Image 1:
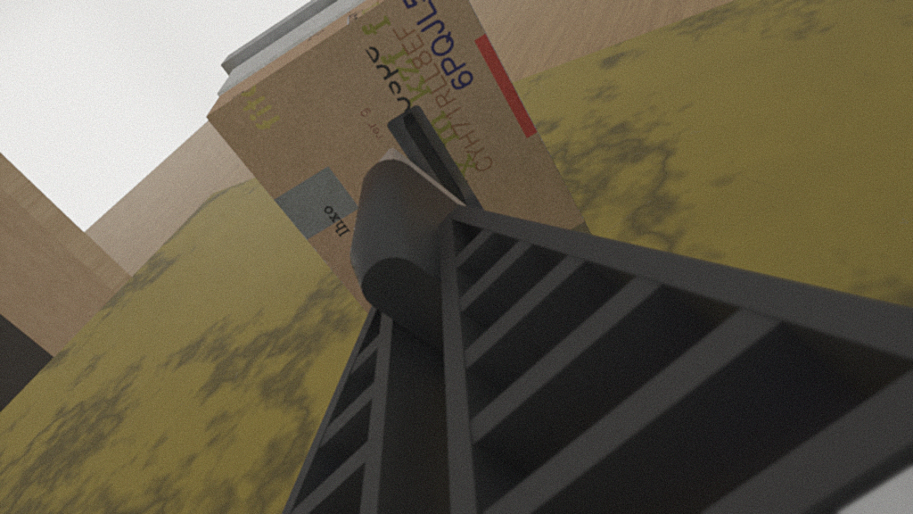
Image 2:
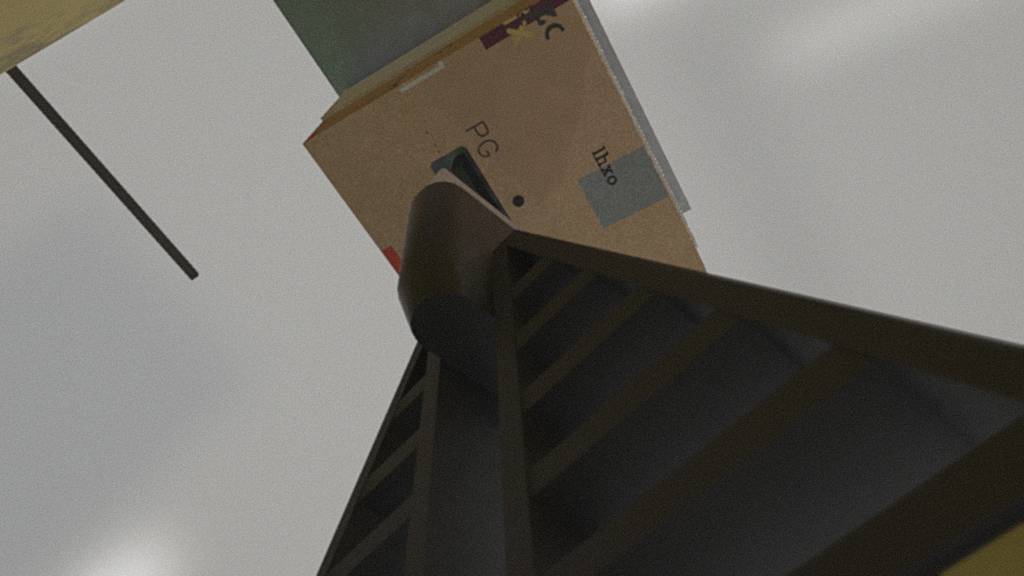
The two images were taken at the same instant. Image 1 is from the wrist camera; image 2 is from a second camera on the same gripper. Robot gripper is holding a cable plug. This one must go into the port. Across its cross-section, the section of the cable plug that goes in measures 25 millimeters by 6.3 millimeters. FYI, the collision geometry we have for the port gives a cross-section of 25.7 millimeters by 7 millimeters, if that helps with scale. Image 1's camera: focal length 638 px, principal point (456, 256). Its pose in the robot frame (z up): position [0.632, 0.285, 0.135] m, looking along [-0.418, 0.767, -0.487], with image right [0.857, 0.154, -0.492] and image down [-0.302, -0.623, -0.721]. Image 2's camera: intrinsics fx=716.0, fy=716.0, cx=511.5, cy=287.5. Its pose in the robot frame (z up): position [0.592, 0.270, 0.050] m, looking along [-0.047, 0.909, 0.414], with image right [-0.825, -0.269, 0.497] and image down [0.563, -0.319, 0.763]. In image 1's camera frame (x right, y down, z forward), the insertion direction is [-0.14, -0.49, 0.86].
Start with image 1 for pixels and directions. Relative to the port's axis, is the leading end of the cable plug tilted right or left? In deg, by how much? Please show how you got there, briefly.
Leading end at (436, 203)
10 mm back along its center line: (438, 228)
If it were straight, that would be at (442, 228)
The difference has a component of 4.7 px left
At about 6.16 px/mm, that's 4.7 / 6.16 = 0.8 mm
Its back end leans asin(0.8 / 10) = 5° that way, so its leading end points right
=> 5 deg right
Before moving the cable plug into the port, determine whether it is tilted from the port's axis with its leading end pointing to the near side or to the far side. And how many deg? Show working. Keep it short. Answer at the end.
Leading end at (436, 203)
10 mm back along its center line: (438, 228)
If it were straight, that would be at (442, 228)
The difference has a component of 1.2 px to the near side
At about 5.47 px/mm, that's 1.2 / 5.47 = 0.2 mm
Its back end leans asin(0.2 / 10) = 1° that way, so its leading end points to the far side
=> 1 deg to the far side
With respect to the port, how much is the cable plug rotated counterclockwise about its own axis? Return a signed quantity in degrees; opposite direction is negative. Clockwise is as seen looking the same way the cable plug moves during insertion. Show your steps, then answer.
Across its leading end, its midline runs from (380, 159) to (487, 243)
Matched to the port, that would run from (397, 144) to (470, 256)
So it's rolled about 18° counterclockwise
=> 18
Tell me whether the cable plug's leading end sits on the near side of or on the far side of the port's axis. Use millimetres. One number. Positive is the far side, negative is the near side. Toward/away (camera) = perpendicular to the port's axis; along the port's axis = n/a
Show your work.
Image 1: leading end at (436, 203), port at (438, 170)
Image 2: leading end at (492, 230), port at (486, 217)
Let g be the gap along the axis, d the offset away from image 1's camera, and s the offset to the right in image 1
s ≈ -2.0 mm
In image 1 it looks 5.4 mm out along the axis: 0.38 g + 0.92 d + 0.02 s = 5.4
In image 2 it looks 1.9 mm out along the axis: 0.4 g - 0.85 d + 0.34 s = 1.9
Solving: g = 10.1 mm, d = 1.7 mm
=> 1.7
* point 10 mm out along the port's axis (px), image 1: (444, 191)
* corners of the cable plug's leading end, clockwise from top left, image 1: (391, 145), (499, 231), (476, 255), (368, 172)
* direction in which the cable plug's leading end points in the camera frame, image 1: [-0.06, -0.49, 0.87]
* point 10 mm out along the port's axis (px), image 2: (483, 242)
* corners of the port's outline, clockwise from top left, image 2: (428, 164), (464, 144), (540, 266), (506, 283)
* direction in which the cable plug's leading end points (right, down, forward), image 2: [-0.06, -0.49, 0.87]
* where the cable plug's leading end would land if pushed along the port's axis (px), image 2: (495, 205)
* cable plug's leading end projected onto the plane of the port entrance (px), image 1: (430, 181)
